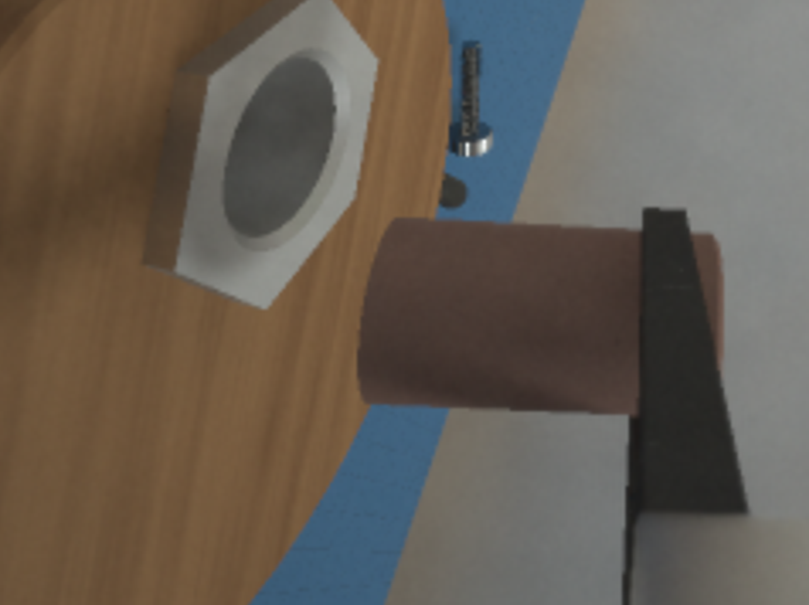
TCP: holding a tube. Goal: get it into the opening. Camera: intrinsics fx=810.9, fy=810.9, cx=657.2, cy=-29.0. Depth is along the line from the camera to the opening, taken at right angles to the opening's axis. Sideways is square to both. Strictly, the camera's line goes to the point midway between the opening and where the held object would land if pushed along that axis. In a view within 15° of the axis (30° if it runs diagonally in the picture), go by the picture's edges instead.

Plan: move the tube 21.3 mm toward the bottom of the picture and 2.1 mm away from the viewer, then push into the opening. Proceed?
Not yet. That move goes the wrong way. Swing the tube's back end 9° toward the bottom of the picture and 9° toward the viewer, pivoting on its leading end. Shift the tube 21.3 mm toward the top of the picture and 2.1 mm away from the viewer. Then guide it straight in.
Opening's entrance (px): [294, 147]
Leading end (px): [386, 306]
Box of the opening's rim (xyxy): [232, 59, 344, 239]
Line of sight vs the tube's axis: 76°
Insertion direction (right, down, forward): [-0.97, -0.15, 0.17]
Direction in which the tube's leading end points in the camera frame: [-1.00, -0.06, -0.04]
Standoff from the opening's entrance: 26.4 mm
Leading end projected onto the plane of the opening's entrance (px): [241, 271]
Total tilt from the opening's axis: 13°
